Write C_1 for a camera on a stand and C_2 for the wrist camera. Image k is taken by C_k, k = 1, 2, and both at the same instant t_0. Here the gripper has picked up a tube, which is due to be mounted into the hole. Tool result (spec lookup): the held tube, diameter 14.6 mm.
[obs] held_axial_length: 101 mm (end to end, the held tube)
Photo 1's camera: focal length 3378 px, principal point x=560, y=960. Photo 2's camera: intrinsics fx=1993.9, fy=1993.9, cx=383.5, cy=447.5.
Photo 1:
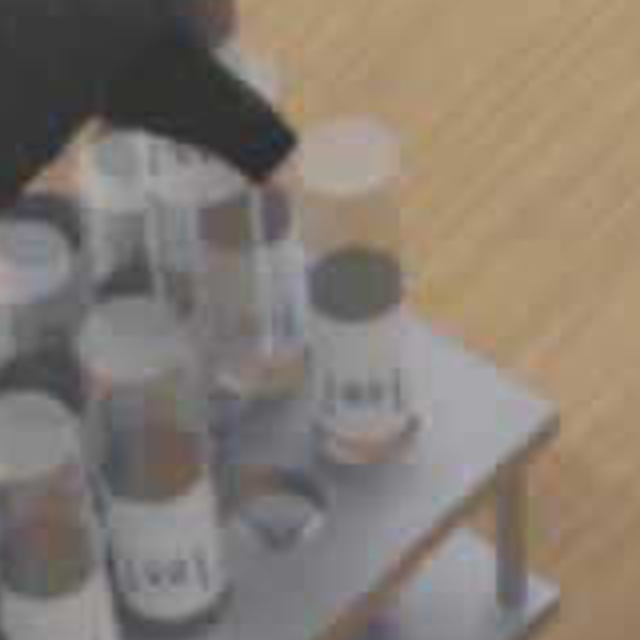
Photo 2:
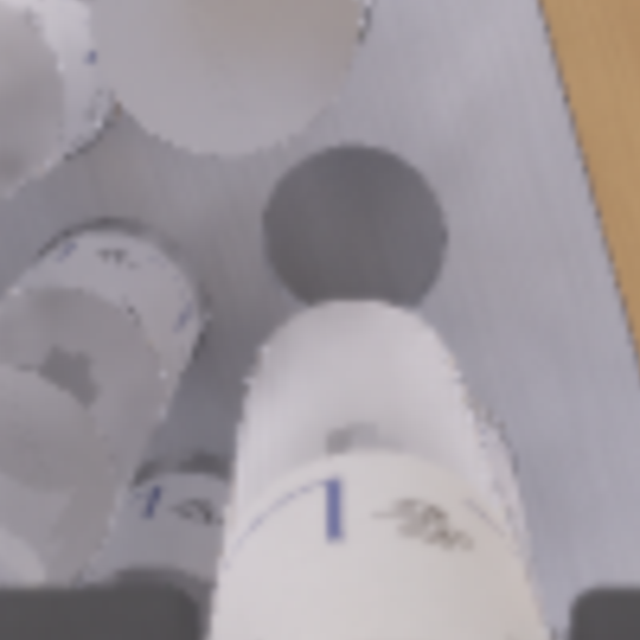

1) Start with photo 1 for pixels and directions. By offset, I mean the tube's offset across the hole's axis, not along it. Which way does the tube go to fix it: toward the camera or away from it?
Away from the camera, 2 mm.

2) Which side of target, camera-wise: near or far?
Near.

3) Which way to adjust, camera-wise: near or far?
Far.

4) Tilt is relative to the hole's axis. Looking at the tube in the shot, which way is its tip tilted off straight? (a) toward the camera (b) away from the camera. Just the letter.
b

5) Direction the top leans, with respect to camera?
Toward the camera.

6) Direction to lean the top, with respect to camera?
Away from the camera.

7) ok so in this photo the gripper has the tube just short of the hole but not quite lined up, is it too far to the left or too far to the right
too far to the left

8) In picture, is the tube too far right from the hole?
No
